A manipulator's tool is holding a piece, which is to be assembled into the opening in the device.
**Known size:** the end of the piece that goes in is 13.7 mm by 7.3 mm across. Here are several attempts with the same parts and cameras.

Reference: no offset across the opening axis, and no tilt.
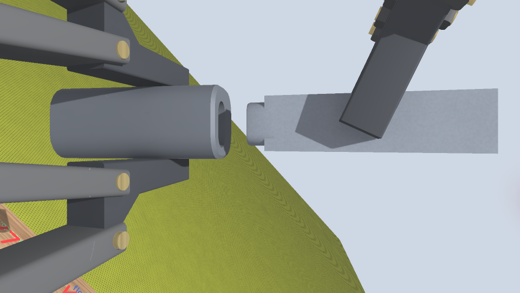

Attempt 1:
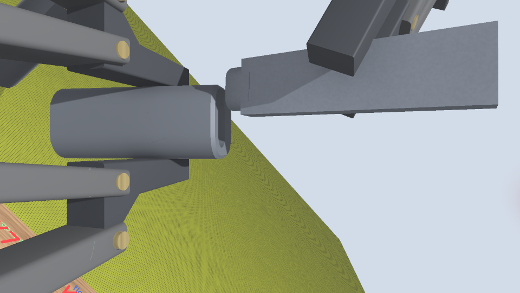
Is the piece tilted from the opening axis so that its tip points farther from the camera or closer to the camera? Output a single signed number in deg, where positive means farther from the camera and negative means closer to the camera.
20
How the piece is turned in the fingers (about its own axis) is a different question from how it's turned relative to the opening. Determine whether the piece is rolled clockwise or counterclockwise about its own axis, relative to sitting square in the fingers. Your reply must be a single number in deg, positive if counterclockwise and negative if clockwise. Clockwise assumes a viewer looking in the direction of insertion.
25
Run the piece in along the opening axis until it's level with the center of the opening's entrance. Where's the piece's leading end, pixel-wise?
(221, 90)

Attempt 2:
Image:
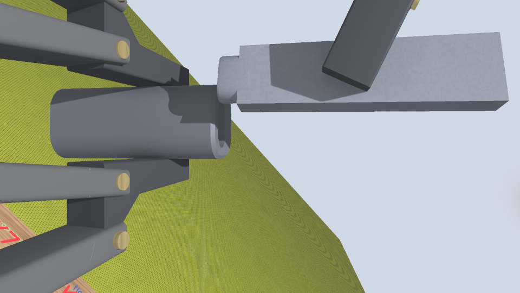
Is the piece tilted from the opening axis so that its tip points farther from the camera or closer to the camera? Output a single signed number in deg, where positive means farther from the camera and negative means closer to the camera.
0
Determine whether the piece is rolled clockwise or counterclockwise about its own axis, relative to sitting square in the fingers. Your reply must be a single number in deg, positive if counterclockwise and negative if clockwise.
-15
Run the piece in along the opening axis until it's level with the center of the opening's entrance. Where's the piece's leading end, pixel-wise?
(208, 80)

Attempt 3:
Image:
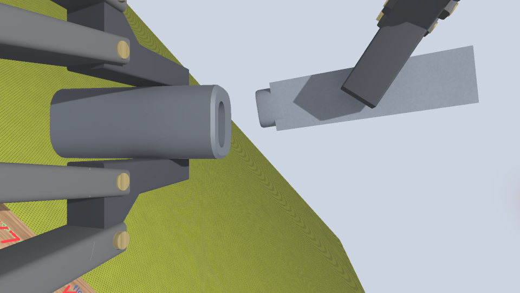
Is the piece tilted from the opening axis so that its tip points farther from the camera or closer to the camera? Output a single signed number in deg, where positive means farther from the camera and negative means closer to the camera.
1
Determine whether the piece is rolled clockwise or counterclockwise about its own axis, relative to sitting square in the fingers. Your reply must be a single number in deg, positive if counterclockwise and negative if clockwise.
6
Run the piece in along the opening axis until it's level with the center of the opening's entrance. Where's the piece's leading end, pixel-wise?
(233, 109)

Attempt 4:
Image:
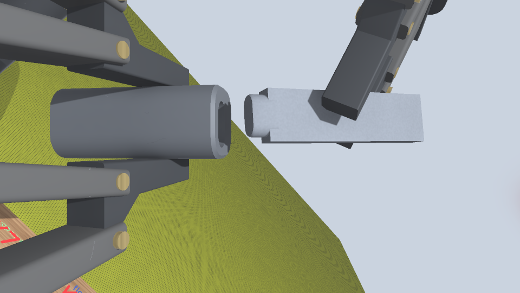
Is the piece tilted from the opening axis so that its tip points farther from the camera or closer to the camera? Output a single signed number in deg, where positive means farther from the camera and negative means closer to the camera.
-34
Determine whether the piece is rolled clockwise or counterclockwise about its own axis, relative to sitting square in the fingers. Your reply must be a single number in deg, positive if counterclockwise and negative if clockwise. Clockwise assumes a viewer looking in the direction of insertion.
22
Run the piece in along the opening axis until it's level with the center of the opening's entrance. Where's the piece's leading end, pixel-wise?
(220, 116)

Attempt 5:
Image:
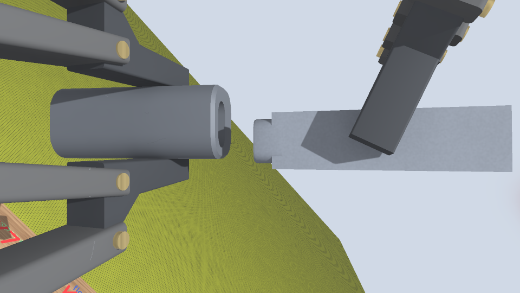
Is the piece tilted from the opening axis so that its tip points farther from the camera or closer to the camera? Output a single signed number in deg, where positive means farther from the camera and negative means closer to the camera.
0
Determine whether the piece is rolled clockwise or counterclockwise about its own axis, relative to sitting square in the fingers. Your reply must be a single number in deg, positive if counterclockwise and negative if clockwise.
5
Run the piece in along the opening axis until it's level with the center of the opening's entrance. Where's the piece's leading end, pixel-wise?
(219, 141)

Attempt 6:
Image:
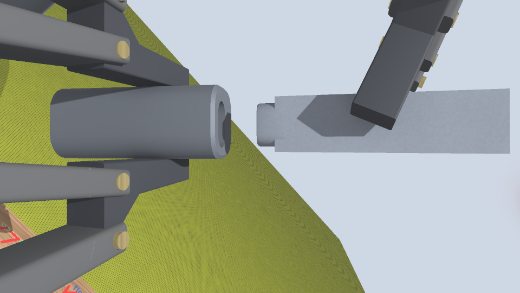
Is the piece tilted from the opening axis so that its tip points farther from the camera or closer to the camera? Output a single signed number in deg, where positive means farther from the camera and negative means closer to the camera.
0
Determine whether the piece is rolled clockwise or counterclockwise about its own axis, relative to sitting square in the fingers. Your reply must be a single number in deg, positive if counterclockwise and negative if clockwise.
21
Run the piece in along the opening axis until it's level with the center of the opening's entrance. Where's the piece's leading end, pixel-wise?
(221, 125)

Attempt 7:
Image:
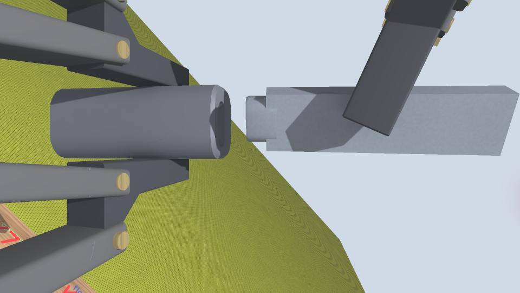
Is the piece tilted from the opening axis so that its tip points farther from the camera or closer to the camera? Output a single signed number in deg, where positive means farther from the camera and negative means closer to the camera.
-6
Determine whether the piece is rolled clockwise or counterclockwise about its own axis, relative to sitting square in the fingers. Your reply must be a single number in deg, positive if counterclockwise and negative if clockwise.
27
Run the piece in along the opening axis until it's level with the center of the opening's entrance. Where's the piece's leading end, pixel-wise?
(211, 119)
